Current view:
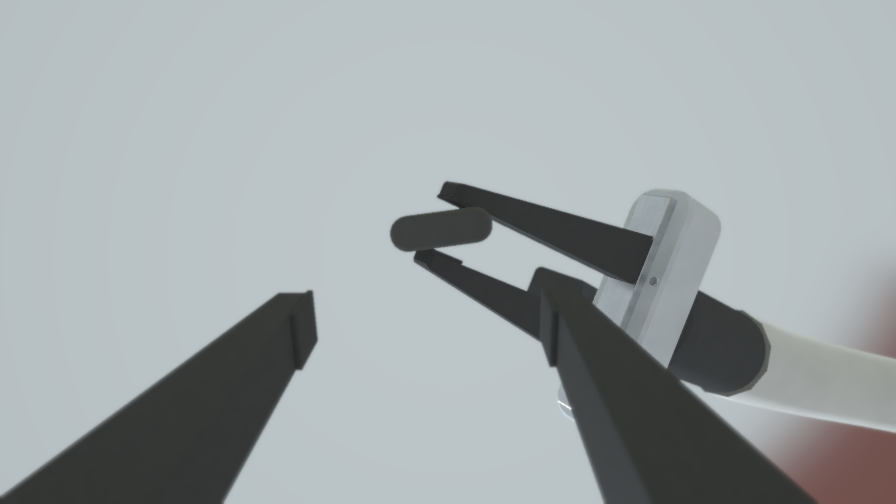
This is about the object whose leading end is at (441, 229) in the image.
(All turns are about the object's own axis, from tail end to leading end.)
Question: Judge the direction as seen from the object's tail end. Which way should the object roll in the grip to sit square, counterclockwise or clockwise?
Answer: Counterclockwise
